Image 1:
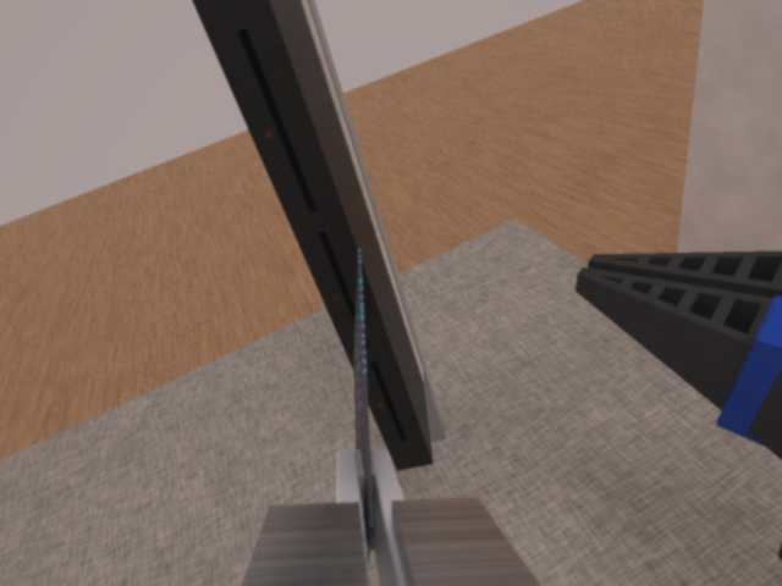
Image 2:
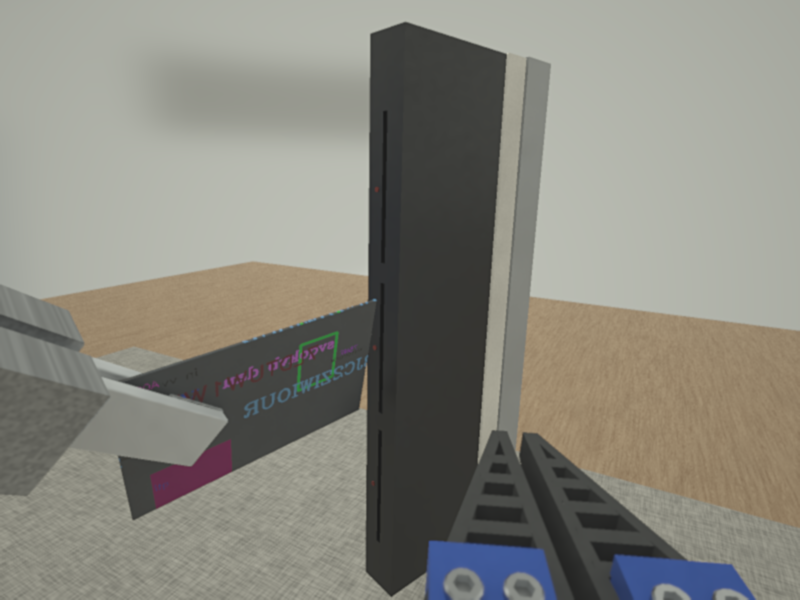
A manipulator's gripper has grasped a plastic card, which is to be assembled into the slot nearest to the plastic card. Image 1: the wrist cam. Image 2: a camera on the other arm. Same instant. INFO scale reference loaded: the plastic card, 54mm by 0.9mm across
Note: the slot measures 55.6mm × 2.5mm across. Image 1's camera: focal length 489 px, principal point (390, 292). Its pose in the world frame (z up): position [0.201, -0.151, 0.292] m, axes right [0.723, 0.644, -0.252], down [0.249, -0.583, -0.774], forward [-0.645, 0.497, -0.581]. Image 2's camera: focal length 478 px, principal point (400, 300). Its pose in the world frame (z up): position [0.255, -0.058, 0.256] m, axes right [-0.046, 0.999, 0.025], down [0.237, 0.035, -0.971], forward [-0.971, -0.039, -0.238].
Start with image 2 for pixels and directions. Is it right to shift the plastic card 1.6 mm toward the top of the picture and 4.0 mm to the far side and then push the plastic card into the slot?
Not yet. Swing the plastic card's rear end 6 deg toward the top of the picture and 2 deg to the near side, pivoting on its leading end. Roll it 19 deg counterclockwise, as seen from its rear end. Then make that move, and guide it straight in.
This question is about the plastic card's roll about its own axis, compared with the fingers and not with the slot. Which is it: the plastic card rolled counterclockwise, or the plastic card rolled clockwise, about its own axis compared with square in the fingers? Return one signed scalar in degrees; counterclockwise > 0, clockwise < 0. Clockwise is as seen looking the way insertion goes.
0
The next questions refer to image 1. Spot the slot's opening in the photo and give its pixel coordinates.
(346, 294)
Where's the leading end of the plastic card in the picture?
(356, 309)
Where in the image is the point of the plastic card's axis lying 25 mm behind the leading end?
(358, 364)
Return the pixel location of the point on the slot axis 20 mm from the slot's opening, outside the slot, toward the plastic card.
(344, 329)
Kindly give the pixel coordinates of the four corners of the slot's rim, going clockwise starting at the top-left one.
(318, 232), (325, 230), (370, 346), (364, 348)
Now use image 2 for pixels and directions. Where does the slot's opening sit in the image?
(381, 350)
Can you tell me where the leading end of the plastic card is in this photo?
(366, 358)
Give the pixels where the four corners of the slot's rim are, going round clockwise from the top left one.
(380, 282), (384, 283), (382, 414), (378, 412)
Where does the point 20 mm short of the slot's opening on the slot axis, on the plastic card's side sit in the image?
(340, 361)
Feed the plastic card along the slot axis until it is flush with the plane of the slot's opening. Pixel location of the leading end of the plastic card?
(388, 352)
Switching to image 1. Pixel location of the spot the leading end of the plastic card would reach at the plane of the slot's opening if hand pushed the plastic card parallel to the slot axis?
(357, 291)
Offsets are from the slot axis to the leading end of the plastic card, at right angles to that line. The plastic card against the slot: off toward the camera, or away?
toward the camera
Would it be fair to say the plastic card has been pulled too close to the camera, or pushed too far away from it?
pulled
